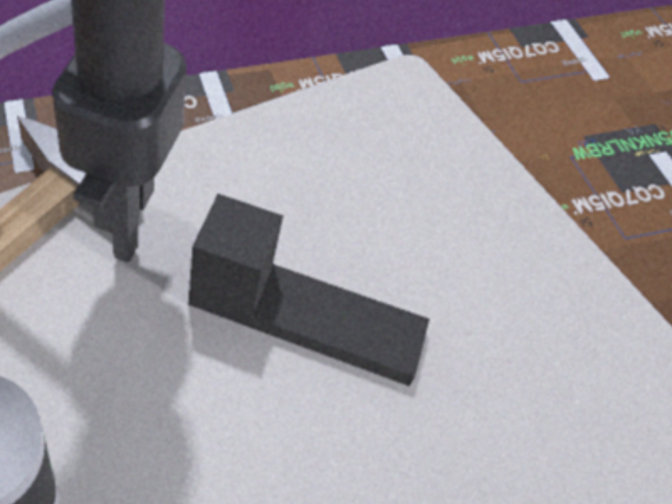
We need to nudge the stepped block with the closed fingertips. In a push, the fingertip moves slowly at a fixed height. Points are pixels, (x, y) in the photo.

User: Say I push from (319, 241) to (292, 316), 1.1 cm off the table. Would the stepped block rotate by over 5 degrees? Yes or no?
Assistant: Yes

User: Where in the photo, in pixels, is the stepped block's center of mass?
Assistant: (269, 282)

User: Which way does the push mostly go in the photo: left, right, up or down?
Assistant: down
